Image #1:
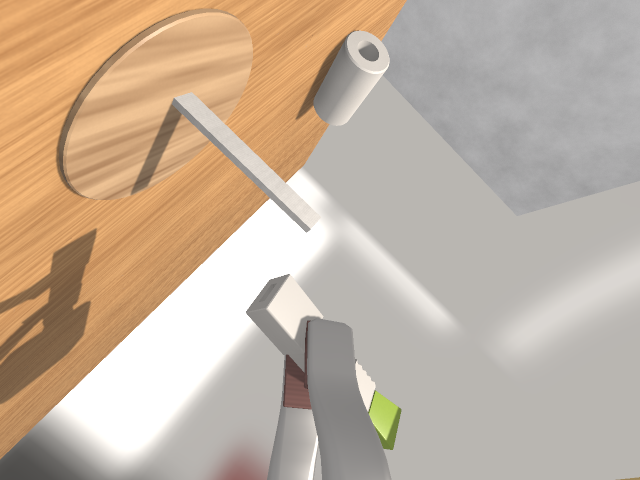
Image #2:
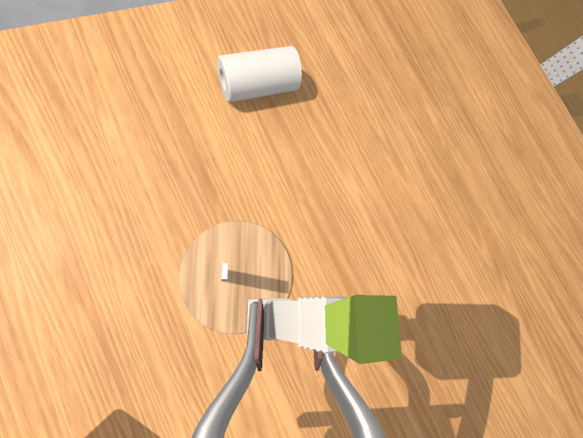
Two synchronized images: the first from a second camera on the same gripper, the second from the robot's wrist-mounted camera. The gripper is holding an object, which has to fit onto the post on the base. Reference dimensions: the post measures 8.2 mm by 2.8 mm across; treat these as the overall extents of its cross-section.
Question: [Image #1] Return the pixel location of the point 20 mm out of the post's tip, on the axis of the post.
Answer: (354, 263)

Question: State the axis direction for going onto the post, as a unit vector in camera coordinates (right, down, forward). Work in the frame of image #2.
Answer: [-0.23, 0.21, 0.95]

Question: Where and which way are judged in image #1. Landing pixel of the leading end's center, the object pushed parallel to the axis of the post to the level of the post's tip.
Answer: (258, 283)

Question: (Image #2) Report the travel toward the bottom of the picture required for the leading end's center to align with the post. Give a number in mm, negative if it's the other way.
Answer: -22

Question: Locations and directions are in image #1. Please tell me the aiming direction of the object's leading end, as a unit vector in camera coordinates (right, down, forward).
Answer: [-0.55, -0.77, -0.33]

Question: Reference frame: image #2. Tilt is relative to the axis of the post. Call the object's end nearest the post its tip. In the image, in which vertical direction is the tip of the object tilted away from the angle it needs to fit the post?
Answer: Down

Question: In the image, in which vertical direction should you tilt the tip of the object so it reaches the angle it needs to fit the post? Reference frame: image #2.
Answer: Up

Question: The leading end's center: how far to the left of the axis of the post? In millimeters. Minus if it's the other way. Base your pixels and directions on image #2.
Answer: -17

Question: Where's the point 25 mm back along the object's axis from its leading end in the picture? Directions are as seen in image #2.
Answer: (282, 319)

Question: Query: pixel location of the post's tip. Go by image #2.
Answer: (224, 271)

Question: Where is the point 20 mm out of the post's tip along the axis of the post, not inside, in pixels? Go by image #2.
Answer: (225, 269)

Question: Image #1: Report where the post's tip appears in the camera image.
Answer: (314, 225)

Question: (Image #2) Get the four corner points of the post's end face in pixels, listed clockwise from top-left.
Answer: (222, 263), (227, 263), (227, 279), (221, 279)

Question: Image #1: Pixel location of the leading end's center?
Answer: (267, 292)

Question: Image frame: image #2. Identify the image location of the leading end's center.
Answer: (258, 316)

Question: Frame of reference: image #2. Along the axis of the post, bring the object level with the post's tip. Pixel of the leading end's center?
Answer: (256, 316)

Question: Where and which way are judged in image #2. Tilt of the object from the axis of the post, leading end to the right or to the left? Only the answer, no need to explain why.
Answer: Left

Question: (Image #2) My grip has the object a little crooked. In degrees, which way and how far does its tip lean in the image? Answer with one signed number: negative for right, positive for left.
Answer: 17°

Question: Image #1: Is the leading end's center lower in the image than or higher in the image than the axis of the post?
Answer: Lower

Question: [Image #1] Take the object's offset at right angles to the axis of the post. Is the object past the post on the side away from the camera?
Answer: No
